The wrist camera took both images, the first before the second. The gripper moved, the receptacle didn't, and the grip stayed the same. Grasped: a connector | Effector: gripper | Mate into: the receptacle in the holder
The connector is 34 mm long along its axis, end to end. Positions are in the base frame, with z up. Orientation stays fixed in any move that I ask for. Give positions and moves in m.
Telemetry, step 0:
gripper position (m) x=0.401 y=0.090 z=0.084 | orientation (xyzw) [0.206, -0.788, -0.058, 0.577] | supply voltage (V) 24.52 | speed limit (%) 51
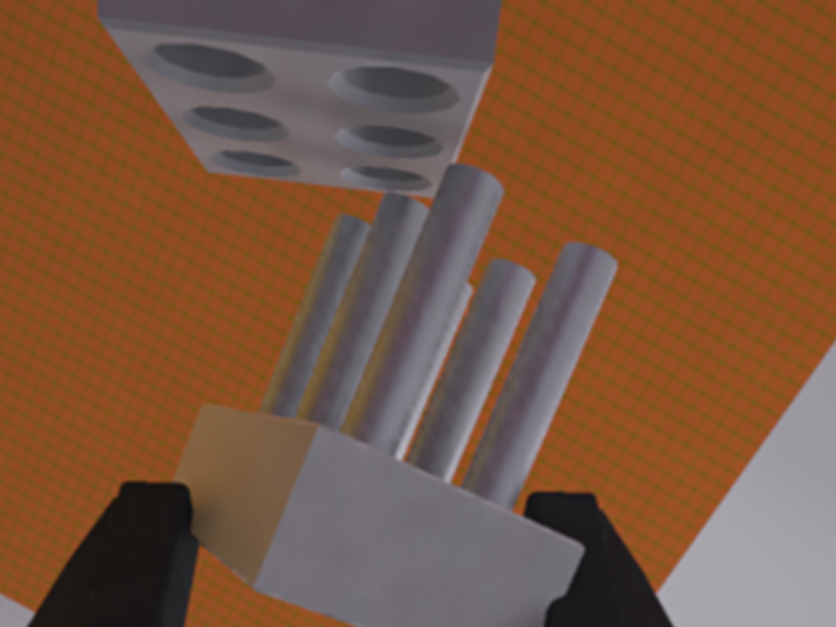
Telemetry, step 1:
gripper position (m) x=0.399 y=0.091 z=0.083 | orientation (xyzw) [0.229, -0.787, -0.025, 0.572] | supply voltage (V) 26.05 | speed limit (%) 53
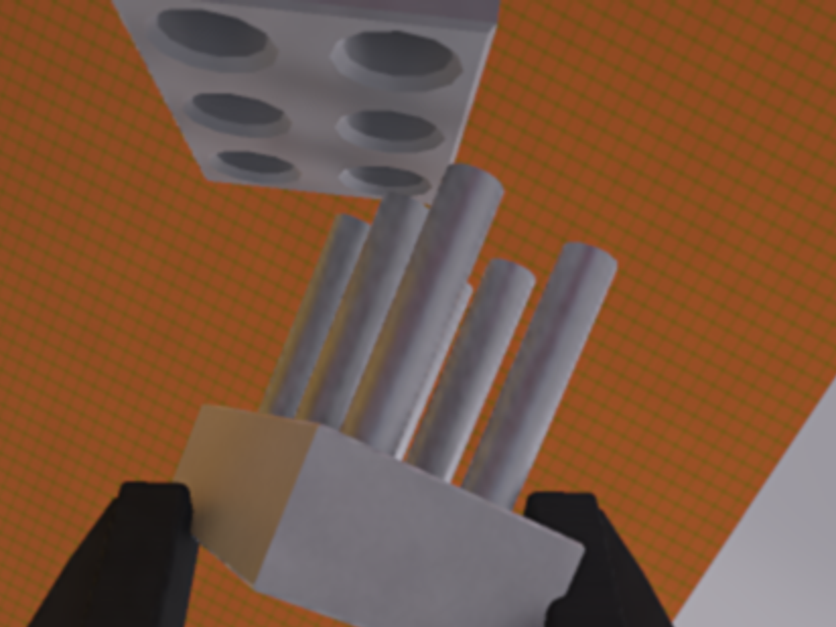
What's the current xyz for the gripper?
x=0.399 y=0.091 z=0.083
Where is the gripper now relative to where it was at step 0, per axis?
x=-0.002 y=0.001 z=-0.001
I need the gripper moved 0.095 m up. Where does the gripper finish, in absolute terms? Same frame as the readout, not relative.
x=0.399 y=0.091 z=0.178
